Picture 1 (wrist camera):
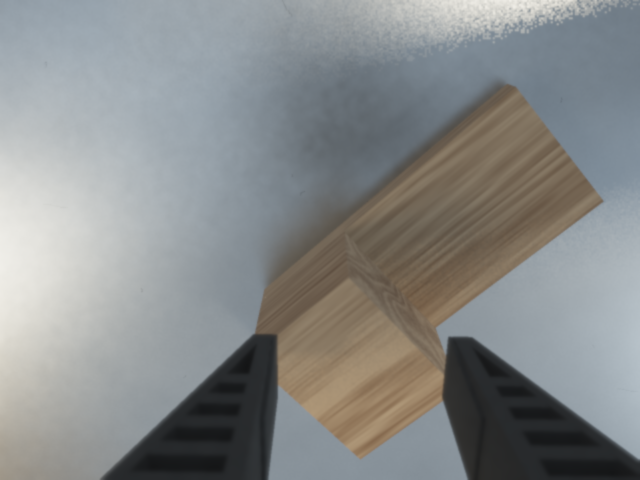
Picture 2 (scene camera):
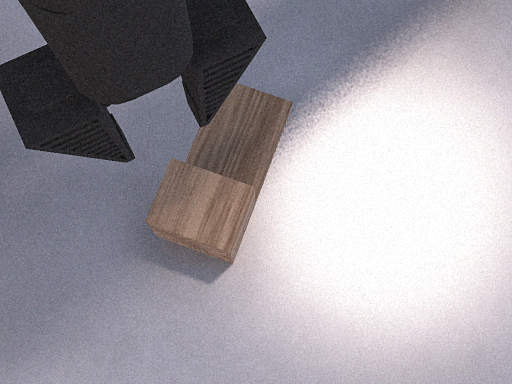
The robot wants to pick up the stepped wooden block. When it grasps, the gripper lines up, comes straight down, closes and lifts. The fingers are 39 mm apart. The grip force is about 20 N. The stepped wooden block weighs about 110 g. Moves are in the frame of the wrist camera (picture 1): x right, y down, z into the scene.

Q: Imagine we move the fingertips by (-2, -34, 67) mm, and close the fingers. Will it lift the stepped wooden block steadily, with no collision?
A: No

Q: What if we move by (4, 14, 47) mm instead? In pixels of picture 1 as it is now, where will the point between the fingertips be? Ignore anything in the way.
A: (362, 376)

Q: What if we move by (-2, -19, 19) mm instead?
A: (350, 280)
